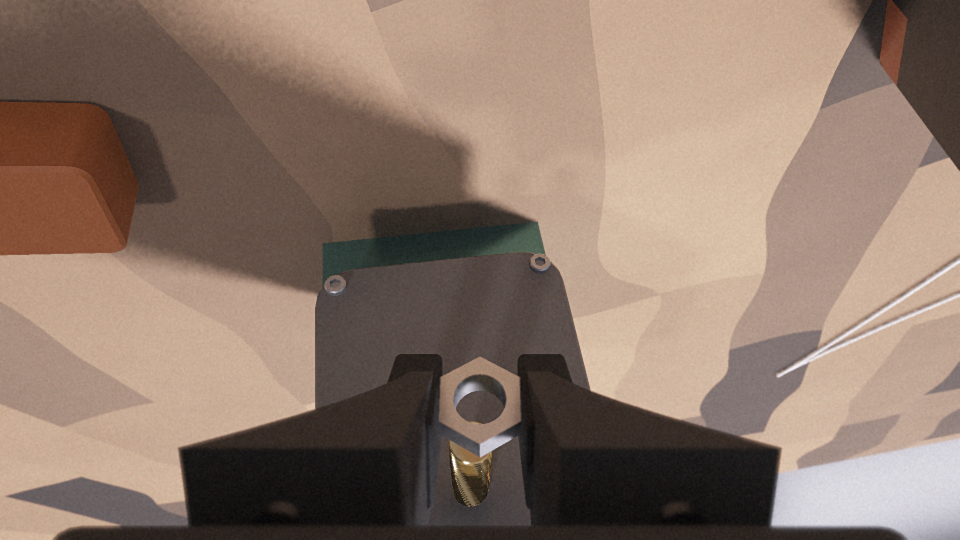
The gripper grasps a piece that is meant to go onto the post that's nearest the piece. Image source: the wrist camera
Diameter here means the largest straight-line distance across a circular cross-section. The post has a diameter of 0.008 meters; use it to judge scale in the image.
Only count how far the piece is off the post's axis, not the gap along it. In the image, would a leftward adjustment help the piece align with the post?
Yes

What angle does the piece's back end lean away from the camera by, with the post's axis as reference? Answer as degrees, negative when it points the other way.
0

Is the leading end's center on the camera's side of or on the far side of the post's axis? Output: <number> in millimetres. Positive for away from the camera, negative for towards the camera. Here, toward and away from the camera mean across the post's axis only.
2.5

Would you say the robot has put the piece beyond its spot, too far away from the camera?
Yes

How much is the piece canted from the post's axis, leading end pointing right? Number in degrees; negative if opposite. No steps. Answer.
1

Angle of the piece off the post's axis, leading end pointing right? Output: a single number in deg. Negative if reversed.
1

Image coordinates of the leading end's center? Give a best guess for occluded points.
[480, 414]

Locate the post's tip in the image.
[471, 442]

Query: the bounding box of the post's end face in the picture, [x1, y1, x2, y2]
[449, 420, 493, 463]

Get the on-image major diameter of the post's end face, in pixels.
44 px

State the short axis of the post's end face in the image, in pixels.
43 px

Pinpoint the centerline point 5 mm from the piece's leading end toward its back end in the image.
[479, 402]

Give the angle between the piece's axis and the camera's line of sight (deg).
21°

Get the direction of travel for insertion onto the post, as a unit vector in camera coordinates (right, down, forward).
[-0.02, 0.55, 0.83]

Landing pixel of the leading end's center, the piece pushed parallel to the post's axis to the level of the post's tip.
[479, 428]
